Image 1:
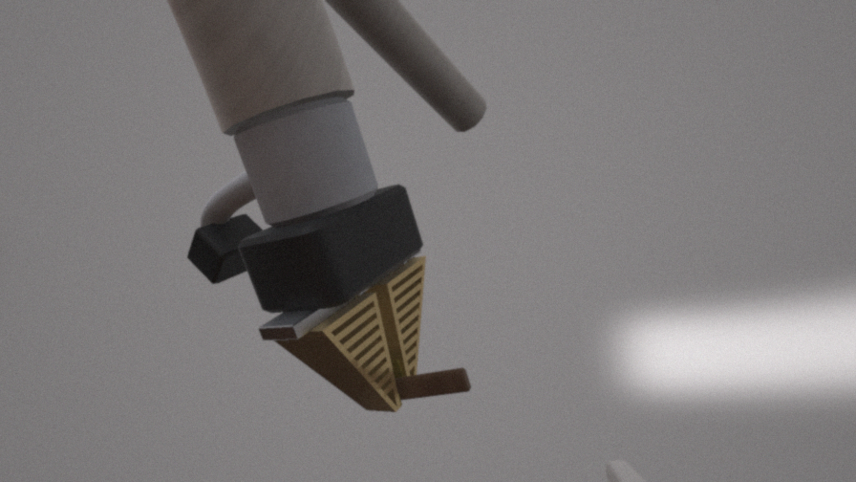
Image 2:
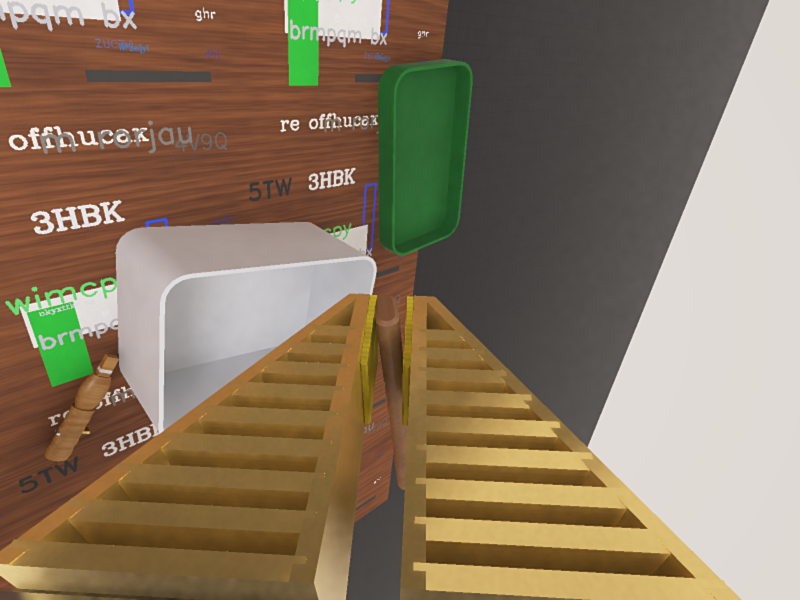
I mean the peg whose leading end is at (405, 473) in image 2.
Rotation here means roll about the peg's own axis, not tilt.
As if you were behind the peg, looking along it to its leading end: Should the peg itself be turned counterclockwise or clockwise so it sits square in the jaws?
Clockwise

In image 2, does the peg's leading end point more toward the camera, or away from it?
Away

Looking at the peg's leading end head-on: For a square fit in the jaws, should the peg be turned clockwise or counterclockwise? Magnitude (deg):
Counterclockwise, 9°

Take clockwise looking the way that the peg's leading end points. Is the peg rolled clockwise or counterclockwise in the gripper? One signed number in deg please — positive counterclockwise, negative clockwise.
9

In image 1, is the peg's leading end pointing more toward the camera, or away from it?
Toward

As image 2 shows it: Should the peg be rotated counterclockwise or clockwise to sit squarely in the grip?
Clockwise
